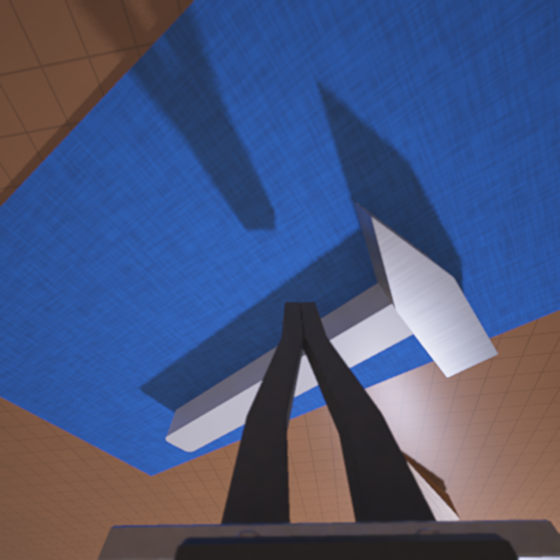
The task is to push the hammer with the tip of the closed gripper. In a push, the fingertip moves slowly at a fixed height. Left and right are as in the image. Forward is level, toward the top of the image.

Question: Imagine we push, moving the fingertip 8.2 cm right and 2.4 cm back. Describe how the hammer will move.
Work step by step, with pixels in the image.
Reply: The push goes from [299, 310] to [436, 342].
In the image, it goes mostly right.
The center of mass is at [406, 311]. Projected to the push's height, it's at [415, 323].
The push's line passes below the center of mass.
Pushing right, below the center of mass, turns it counterclockwise.
Answer: It slides, and turns counterclockwise by about 10° (seen from above).

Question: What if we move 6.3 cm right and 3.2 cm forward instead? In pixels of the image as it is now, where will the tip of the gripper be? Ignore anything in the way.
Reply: [431, 255]

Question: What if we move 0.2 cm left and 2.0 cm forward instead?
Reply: [298, 278]

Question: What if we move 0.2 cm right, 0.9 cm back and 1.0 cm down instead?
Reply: [302, 312]
